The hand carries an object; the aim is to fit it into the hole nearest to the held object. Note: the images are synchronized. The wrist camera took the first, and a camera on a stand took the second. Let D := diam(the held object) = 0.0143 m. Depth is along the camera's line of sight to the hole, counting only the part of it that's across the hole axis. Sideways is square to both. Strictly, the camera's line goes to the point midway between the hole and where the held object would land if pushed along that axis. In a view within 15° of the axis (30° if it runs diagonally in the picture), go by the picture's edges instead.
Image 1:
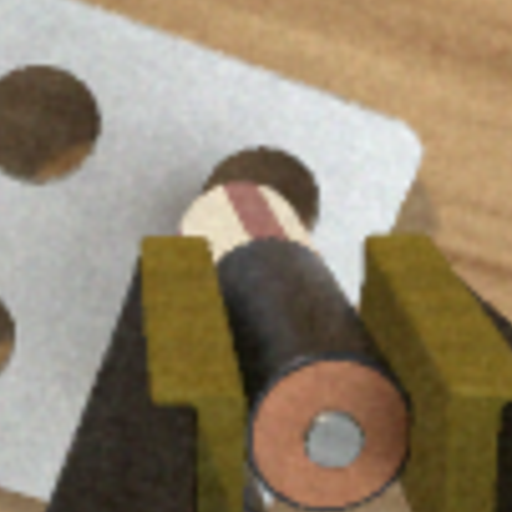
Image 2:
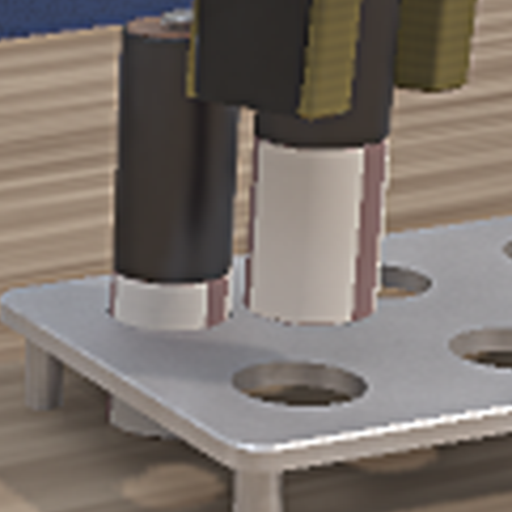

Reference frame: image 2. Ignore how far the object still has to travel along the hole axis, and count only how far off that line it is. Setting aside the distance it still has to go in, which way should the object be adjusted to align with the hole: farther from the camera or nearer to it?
Nearer

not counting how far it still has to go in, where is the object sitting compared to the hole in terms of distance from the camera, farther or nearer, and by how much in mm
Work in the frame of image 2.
farther, 4.1 mm

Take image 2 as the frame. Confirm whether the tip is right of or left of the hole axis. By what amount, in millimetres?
0.6 mm right
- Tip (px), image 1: (239, 240)
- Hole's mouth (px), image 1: (260, 205)
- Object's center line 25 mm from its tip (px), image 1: (277, 321)
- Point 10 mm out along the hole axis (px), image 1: (274, 230)
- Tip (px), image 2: (309, 307)
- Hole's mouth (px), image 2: (299, 383)
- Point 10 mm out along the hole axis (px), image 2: (304, 299)
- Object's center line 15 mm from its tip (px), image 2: (318, 178)
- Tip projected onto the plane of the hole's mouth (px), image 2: (305, 371)
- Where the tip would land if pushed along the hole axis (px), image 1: (229, 220)
